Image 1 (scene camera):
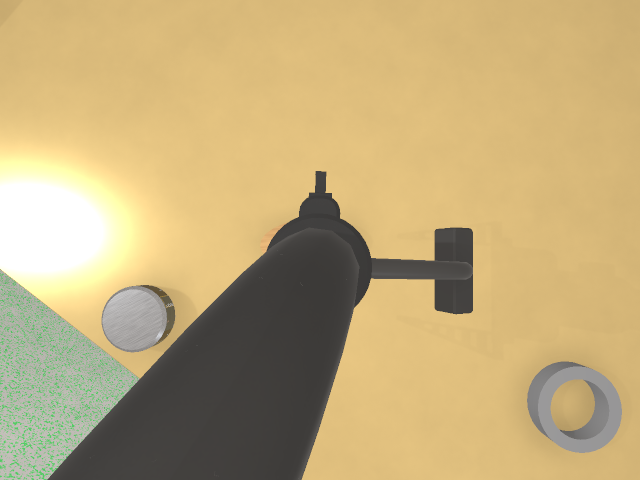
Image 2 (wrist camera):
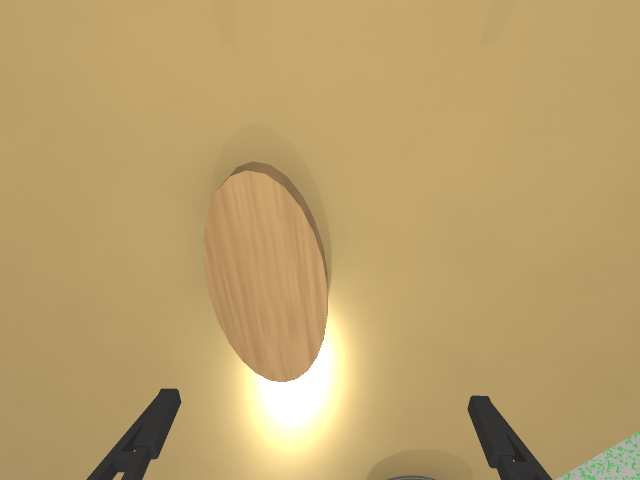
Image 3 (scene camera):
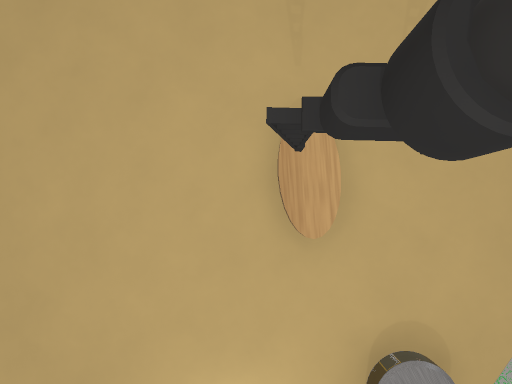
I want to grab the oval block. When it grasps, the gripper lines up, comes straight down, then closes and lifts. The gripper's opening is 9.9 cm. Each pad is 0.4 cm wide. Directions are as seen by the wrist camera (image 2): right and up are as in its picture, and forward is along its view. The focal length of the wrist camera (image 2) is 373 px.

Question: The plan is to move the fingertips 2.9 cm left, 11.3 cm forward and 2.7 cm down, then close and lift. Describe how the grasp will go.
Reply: A finger catches its edge, and pushes it aside.

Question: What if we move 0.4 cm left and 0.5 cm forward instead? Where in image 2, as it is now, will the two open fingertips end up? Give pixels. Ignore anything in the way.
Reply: (175, 389) and (452, 396)

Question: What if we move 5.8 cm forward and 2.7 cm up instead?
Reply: (223, 294) and (422, 298)

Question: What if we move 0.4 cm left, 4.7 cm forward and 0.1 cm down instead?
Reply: (210, 356) and (420, 360)

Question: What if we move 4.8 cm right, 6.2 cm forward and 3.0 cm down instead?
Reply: (318, 402) and (512, 407)
